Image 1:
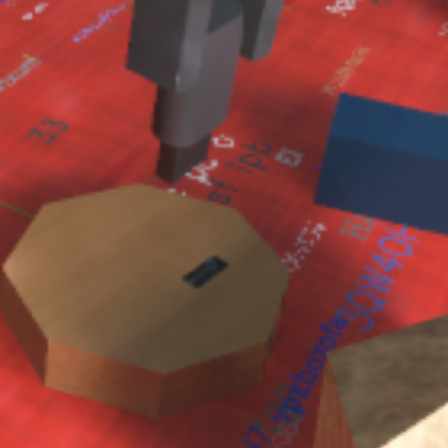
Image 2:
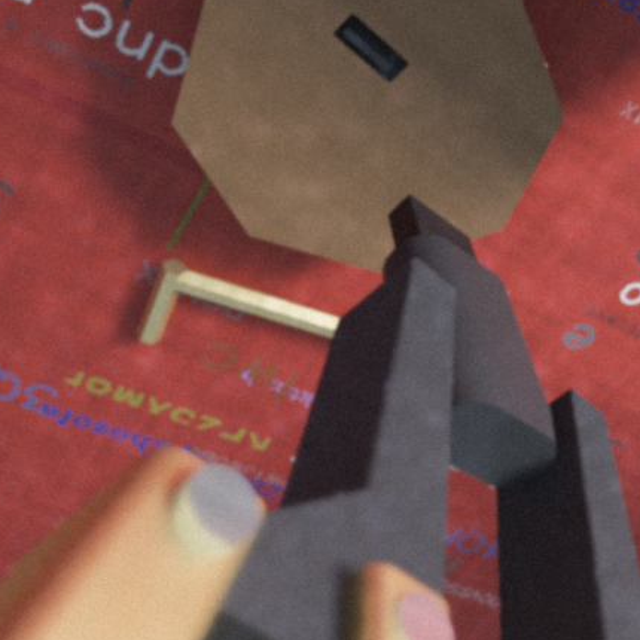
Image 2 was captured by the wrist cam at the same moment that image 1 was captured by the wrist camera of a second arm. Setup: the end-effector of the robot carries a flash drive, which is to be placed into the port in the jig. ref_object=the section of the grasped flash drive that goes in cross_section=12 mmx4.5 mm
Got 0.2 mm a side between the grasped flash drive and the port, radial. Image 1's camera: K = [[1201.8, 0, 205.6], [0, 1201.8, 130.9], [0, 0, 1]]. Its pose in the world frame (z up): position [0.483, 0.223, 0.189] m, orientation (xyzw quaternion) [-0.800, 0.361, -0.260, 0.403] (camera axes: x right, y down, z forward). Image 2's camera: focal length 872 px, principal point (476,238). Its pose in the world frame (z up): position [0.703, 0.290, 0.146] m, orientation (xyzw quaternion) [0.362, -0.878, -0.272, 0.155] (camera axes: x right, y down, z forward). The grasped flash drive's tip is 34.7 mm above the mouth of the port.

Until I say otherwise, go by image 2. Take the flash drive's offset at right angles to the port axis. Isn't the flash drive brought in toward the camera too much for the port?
No
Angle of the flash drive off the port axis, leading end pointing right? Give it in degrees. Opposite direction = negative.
-8
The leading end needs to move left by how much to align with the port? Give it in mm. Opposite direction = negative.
8.4
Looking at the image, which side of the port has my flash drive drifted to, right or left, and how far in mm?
Right, 8.4 mm
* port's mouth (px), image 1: (206,271)
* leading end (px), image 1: (181,167)
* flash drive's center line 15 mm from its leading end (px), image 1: (190,112)
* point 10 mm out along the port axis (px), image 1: (211,237)
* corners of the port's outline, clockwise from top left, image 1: (180,278), (213,254), (230,264), (197,289)
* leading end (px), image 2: (429,226)
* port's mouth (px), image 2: (371,49)
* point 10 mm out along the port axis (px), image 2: (370,76)
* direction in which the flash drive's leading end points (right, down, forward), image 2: [-0.20, -0.58, 0.79]
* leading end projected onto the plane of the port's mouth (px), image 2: (423,107)
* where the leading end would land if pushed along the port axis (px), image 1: (163,294)
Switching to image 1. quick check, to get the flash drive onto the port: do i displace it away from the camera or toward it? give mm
away from the camera, 10.2 mm
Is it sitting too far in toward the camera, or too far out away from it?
Too far in toward the camera
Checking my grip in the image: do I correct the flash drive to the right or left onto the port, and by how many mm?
Right, 8.7 mm
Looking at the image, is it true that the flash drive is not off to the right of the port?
Yes
